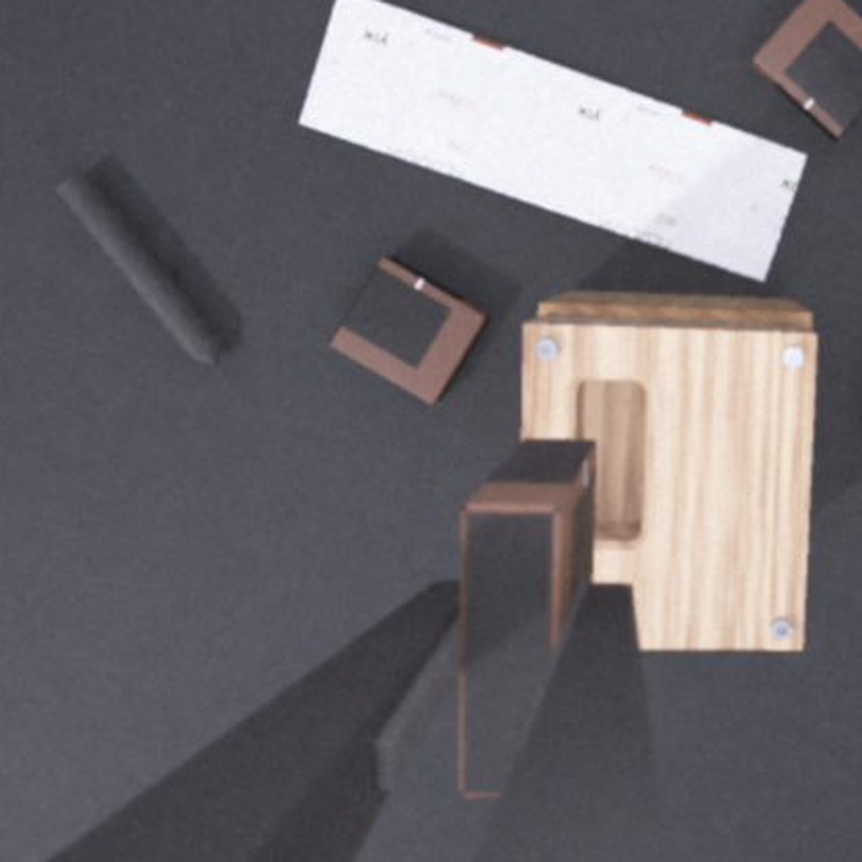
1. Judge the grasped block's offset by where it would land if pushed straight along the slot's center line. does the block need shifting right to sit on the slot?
no
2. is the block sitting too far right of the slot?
yes
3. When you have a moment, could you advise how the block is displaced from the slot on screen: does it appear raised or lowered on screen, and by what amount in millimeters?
Raised, 6.4 mm
